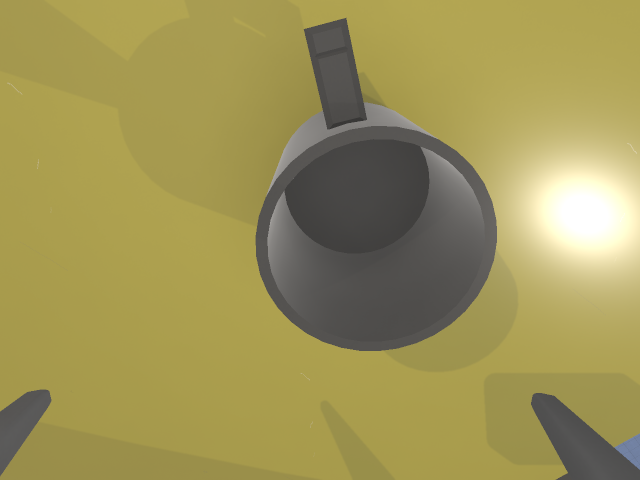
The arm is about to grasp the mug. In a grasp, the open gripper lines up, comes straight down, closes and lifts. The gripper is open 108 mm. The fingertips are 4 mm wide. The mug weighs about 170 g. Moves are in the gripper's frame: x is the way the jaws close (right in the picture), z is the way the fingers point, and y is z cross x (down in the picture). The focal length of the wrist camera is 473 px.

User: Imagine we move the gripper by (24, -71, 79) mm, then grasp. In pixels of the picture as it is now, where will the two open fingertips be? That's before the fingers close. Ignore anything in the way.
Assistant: (211, 59) and (541, 63)

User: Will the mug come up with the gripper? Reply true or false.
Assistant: true

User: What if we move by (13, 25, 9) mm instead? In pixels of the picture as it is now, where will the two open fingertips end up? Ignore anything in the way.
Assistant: (136, 453) and (550, 455)
